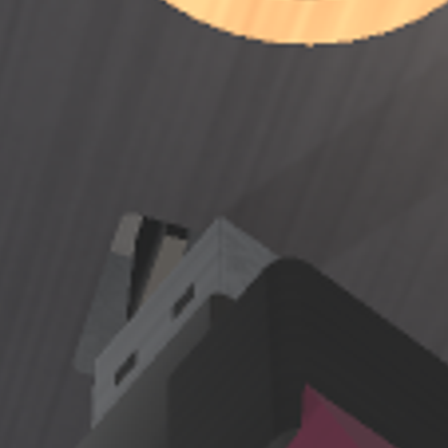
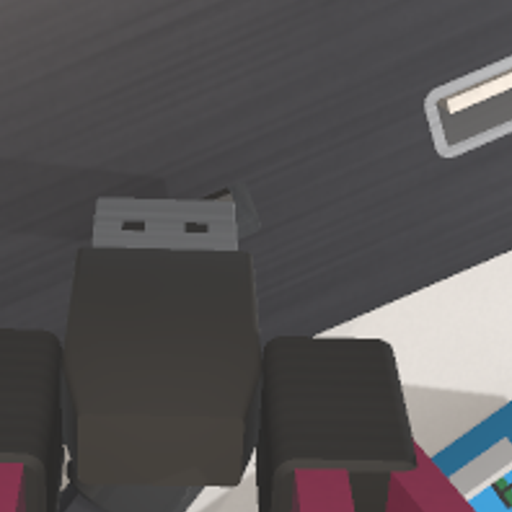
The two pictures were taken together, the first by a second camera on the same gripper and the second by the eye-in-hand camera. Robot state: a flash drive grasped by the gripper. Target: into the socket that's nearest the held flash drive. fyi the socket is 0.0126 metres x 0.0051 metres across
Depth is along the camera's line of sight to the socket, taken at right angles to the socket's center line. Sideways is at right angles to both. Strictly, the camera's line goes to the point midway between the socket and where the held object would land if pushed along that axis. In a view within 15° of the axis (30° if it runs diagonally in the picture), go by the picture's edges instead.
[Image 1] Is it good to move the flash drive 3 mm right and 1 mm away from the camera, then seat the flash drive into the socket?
No. That move goes the wrong way. Swing the flash drive's tail end 2° left and 13° away from the camera, pivoting on its tip. Roll it 21° counterclockwise, as seen from its tail end. Shift the flash drive 3 mm left and 1 mm away from the camera. Then guide it straight in.

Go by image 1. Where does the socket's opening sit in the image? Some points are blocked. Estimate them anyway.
(138,304)

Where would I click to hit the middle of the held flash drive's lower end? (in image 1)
(186,310)

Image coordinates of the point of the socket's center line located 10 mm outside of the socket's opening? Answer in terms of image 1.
(126,419)

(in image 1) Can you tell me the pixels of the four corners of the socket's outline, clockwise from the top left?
(124,210), (211,234), (152,390), (70,369)

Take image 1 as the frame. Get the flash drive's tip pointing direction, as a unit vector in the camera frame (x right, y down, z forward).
[-0.05, -0.58, 0.81]

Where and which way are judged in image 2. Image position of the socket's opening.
(189,232)

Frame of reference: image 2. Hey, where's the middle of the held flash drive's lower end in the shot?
(165,221)

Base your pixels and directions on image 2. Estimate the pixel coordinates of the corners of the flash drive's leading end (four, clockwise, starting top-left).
(96,196), (234,200), (232,246), (97,242)

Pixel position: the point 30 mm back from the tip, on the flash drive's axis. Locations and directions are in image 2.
(161,405)

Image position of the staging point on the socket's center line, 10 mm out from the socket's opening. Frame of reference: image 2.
(215,274)

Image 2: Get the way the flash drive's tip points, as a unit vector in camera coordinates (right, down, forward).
[-0.04, -0.57, 0.82]

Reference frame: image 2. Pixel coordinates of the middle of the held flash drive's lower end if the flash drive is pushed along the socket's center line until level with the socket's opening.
(162,215)

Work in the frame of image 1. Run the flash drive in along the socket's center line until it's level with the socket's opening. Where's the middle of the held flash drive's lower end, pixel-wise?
(188,293)
